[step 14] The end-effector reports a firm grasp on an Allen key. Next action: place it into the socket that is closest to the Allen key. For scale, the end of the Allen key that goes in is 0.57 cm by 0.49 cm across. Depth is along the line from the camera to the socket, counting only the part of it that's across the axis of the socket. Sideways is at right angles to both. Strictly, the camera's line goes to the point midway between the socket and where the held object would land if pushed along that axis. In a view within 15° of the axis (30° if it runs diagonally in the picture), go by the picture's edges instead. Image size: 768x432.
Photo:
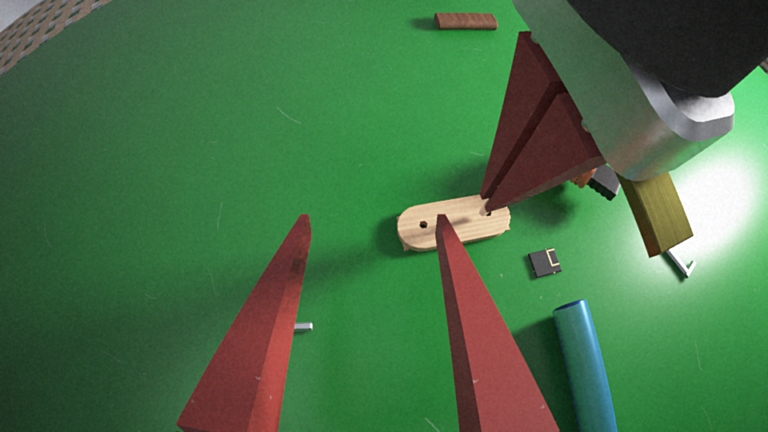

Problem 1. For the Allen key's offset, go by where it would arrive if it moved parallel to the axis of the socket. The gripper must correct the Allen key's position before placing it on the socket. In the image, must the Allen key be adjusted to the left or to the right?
To the right
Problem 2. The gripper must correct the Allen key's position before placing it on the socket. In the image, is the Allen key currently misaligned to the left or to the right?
To the left
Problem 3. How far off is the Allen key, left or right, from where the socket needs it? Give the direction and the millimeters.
3.0 mm left
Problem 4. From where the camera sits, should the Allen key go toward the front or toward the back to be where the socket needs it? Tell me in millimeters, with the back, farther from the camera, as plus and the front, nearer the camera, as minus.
+4.5 mm
